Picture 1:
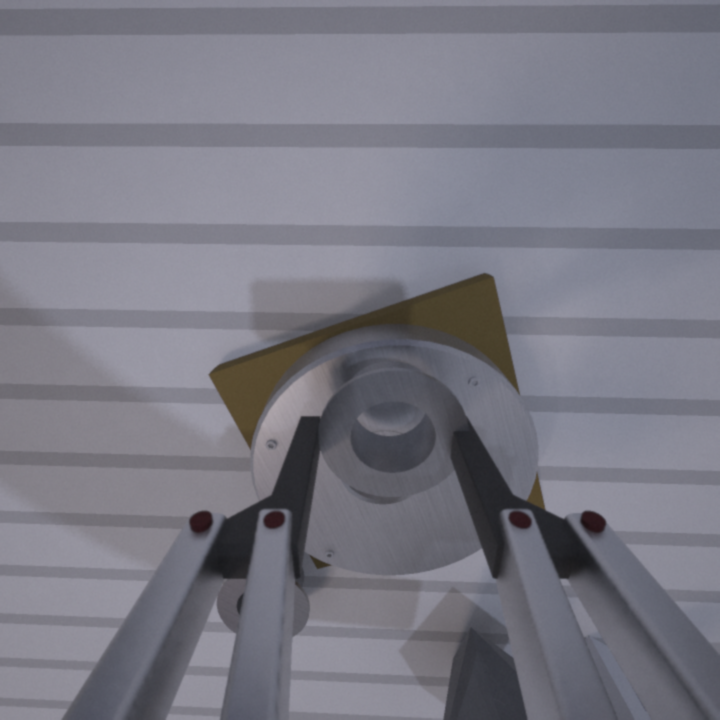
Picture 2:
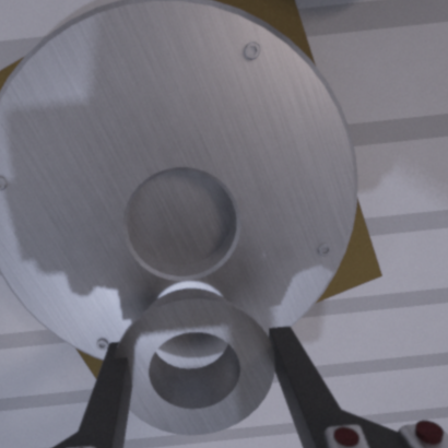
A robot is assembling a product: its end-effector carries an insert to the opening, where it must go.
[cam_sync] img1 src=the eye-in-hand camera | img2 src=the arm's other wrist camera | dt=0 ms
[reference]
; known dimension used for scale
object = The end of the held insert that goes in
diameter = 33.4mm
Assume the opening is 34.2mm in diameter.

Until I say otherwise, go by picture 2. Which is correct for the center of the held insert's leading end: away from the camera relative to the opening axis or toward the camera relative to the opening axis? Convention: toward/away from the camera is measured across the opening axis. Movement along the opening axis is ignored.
away
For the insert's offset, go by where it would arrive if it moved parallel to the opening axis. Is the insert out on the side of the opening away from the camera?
Yes
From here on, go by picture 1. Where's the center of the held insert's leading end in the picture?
[389, 405]
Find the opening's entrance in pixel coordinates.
[384, 469]
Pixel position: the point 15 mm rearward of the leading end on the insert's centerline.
[392, 429]
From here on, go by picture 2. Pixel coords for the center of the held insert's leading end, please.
[190, 335]
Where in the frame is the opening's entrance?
[182, 227]
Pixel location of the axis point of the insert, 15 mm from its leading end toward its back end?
[193, 361]
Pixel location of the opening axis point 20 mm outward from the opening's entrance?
[183, 248]
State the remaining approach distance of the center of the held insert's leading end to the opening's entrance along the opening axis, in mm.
8.2 mm
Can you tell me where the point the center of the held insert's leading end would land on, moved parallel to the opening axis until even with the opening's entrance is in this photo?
[189, 322]
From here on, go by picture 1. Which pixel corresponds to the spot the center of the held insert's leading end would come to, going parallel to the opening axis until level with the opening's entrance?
[388, 394]
